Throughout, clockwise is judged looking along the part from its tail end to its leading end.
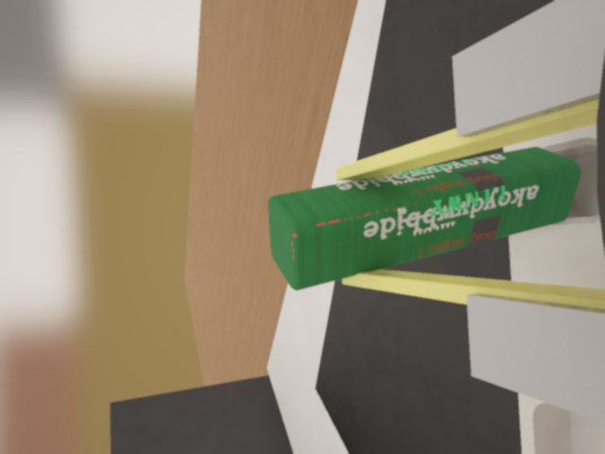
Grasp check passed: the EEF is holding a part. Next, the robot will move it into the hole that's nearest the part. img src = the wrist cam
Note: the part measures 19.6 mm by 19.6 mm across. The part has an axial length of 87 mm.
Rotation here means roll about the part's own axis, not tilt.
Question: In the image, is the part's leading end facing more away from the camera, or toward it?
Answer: Away
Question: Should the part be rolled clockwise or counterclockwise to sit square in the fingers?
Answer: Counterclockwise
